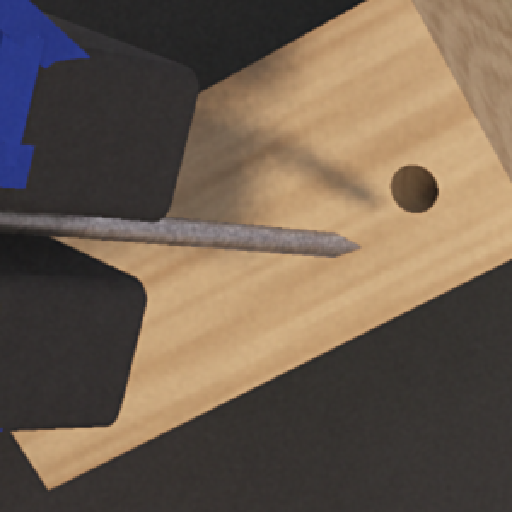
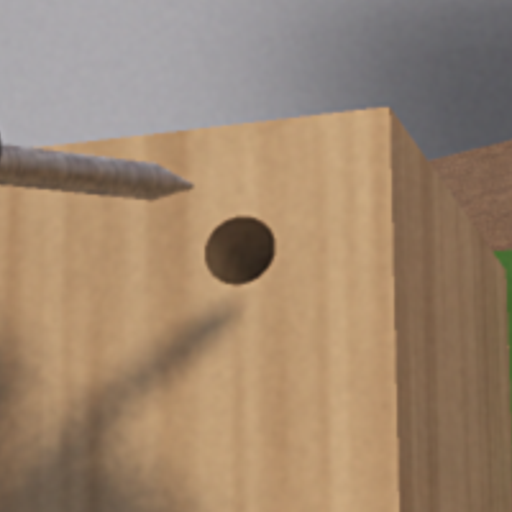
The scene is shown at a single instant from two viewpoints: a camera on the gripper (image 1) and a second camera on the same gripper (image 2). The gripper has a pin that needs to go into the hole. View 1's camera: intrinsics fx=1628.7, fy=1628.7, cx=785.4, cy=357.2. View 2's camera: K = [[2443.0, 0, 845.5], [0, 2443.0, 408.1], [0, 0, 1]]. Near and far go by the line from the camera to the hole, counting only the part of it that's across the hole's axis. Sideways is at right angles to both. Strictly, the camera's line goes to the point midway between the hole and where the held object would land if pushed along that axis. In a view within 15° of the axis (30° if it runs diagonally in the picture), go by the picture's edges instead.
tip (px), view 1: [359, 247]
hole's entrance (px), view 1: [414, 189]
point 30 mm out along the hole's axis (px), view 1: [276, 267]
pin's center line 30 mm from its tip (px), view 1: [33, 219]
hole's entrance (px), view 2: [239, 250]
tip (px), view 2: [191, 186]
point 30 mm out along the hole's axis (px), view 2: [24, 34]
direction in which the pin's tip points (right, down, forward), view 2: [0.47, 0.00, 0.88]
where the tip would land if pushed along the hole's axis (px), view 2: [271, 267]
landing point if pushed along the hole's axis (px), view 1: [412, 215]

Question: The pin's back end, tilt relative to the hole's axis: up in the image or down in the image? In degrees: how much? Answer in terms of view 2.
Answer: down, 14 degrees

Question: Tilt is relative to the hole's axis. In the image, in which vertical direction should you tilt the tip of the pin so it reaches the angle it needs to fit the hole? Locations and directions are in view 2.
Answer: Down

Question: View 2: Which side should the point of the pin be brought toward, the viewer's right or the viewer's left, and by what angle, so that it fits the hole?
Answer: The viewer's left, 22°

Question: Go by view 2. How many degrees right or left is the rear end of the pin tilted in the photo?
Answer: 22° left.

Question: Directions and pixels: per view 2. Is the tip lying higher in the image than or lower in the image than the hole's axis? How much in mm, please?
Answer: lower, 1.2 mm

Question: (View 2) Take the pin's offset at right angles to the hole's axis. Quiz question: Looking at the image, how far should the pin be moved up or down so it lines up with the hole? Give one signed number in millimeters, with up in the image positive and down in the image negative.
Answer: +1.2 mm

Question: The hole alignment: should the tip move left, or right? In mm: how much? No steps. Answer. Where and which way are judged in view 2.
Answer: left, 2.0 mm

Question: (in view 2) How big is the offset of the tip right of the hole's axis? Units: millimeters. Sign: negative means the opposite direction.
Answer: 2.0
